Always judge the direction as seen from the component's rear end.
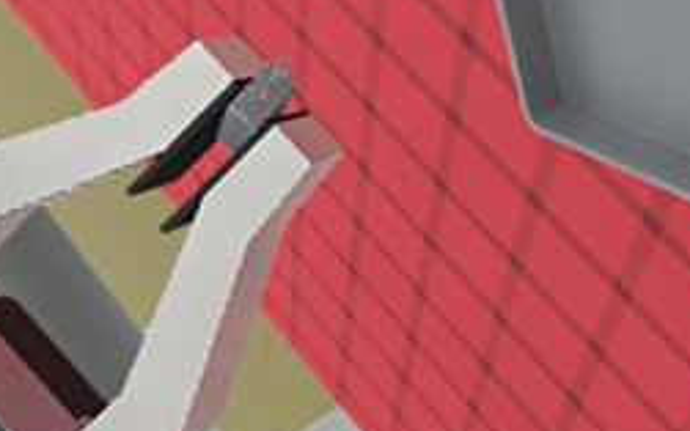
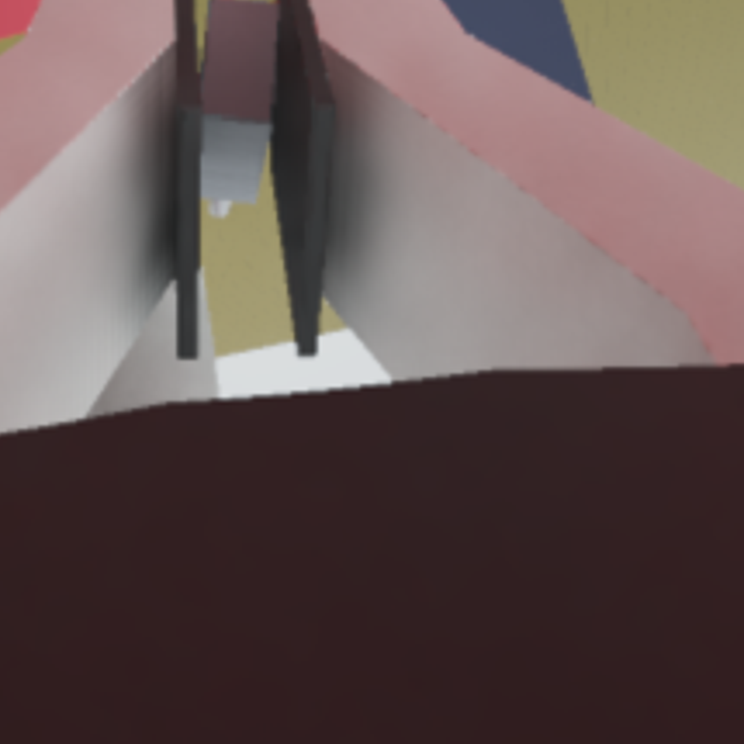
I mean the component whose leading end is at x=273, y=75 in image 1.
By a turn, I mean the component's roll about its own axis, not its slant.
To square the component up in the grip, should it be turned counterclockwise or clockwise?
counterclockwise
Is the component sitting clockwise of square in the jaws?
yes
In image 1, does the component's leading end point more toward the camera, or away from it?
toward
